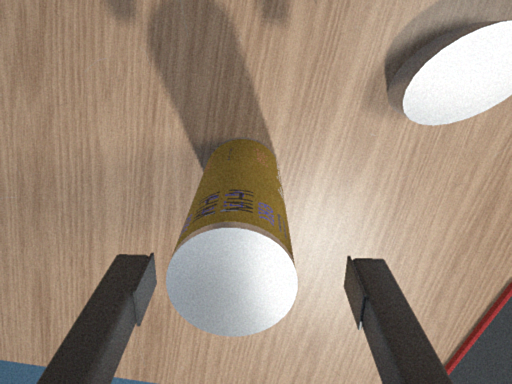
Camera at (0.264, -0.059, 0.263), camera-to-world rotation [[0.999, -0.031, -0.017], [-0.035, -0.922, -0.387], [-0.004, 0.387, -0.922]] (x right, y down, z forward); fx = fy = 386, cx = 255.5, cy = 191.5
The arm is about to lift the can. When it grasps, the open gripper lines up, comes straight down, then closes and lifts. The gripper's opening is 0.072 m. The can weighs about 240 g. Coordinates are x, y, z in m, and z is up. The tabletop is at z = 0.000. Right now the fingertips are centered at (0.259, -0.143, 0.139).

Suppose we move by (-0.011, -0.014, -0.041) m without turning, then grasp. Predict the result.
It's held firmly, and lifts cleanly.
